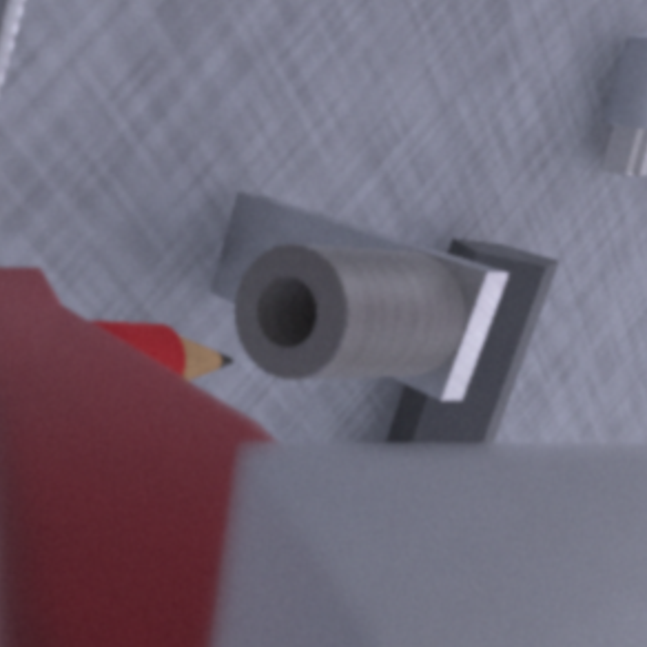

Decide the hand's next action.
Tilt the grasped marker's back end 2.1 deg toward the bottom of the picture and 2.3 deg further from the camera, pivoting on its leading end. Move the grasped marker 9 mm toward the top of the picture and 1 mm further from the camera. Then slide it straight in.
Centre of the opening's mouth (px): (286, 311)
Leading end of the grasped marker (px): (230, 361)
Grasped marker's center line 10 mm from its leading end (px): (189, 359)
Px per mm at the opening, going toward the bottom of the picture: 5.5
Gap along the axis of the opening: 15 mm
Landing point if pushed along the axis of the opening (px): (290, 359)
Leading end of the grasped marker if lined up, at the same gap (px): (226, 311)
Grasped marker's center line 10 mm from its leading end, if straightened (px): (187, 362)
